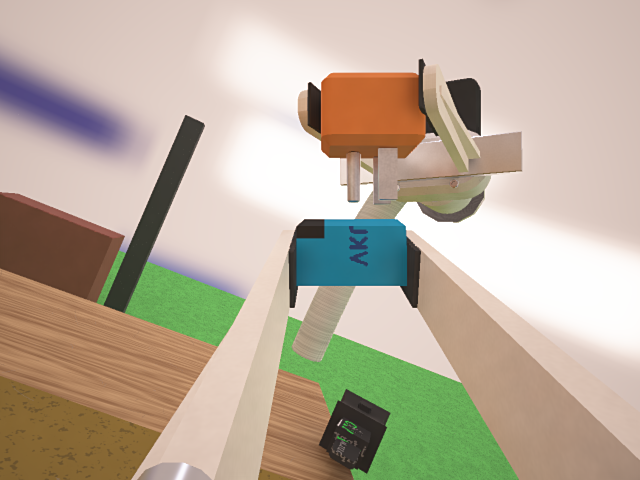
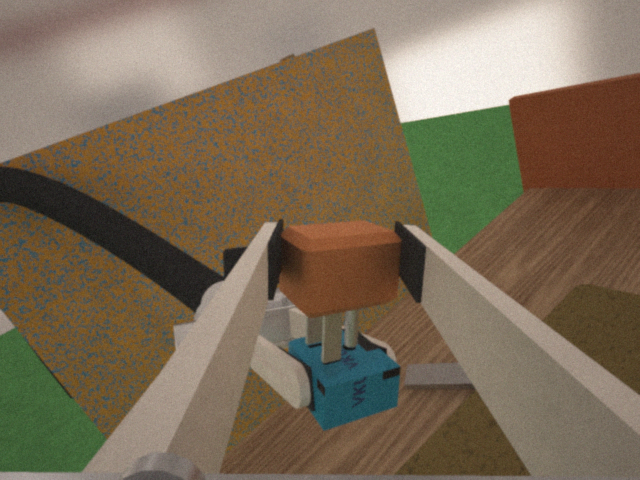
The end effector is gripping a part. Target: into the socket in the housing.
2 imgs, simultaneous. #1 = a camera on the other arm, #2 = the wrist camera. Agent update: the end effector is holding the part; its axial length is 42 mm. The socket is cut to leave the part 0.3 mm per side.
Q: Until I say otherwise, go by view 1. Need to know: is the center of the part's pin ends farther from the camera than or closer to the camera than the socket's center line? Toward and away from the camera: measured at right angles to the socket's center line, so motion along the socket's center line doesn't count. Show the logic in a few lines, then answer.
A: View 1: tip at [370, 202], socket at [355, 222]
View 2: tip at [335, 348], socket at [335, 350]
Let g be the gap along the axis, d the offset away from view 1's camera, and s the offset to the right in view 1
s ≈ 5.0 mm
In view 1 it looks 7.1 mm out along the axis: 1.0 g - 0.07 d = 7.1
In view 2 it looks 0.6 mm out along the axis: 0.87 g - 0.46 d - 0.2 s = 0.6
Solving: g = 7.9 mm, d = 11.5 mm
Answer: farther
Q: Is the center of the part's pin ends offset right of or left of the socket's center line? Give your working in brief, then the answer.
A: Tip at [370, 202], socket at [355, 222]
Gap along the axis ≈ 7.9 mm
Pushed straight in, it lands at [370, 225]
Its miss has a component of 14.8 px right
Scale that way ≈ 2.98 px/mm
Offset = 14.8 / 2.98 = 5.0 mm
Answer: right
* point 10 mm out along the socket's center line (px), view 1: [355, 192]
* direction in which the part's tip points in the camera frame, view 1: [0.00, 1.00, -0.03]
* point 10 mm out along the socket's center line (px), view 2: [336, 326]
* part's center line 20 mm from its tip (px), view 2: [337, 294]
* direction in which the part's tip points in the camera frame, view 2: [-0.02, 0.97, 0.25]
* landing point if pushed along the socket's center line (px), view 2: [335, 368]
